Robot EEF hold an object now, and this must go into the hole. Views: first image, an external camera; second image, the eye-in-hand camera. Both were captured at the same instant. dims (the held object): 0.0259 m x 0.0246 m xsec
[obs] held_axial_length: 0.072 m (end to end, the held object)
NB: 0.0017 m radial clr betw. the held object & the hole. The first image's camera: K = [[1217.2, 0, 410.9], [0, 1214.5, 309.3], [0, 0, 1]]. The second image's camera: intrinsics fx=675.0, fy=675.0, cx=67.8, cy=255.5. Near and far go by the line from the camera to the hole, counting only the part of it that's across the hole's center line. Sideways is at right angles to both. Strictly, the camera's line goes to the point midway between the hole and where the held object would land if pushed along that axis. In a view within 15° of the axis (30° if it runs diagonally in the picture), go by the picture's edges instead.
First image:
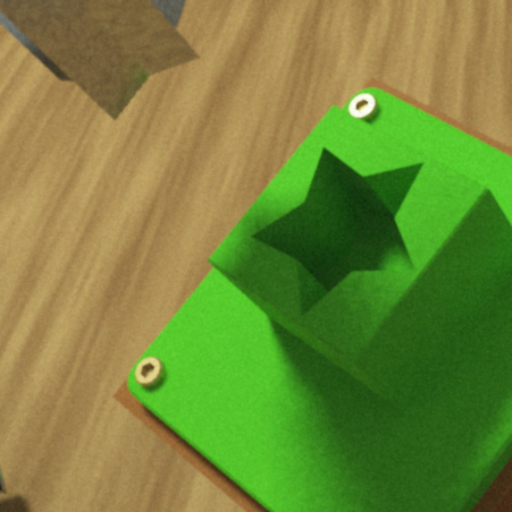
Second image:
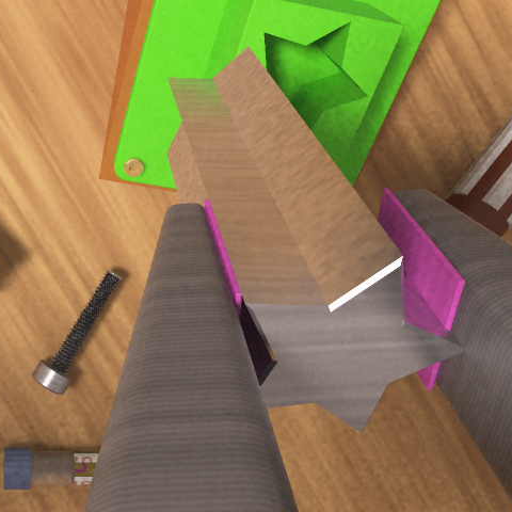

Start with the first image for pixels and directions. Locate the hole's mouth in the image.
[341, 224]
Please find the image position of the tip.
[136, 48]
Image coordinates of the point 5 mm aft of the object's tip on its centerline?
[117, 28]
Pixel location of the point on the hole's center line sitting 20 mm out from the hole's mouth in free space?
[287, 160]
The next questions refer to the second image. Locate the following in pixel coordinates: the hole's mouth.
[303, 83]
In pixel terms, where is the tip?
[222, 111]
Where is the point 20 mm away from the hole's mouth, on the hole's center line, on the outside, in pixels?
[331, 114]
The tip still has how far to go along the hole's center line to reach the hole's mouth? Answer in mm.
32.1 mm
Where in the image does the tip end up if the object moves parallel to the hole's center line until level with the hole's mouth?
[194, 62]
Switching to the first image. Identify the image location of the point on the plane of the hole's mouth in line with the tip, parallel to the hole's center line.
[236, 158]
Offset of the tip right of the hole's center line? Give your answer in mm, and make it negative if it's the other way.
-5.9
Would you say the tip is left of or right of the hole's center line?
Left
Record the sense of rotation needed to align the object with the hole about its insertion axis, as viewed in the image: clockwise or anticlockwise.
clockwise
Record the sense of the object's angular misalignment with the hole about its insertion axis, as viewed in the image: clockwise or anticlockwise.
anticlockwise
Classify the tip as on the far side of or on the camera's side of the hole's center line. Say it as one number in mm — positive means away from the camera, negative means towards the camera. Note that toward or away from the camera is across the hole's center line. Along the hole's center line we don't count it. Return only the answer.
26.9
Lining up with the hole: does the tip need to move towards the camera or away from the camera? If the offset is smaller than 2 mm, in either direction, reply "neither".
Towards
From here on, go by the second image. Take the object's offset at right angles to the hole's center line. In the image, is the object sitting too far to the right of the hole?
No
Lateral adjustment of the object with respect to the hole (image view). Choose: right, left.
Right
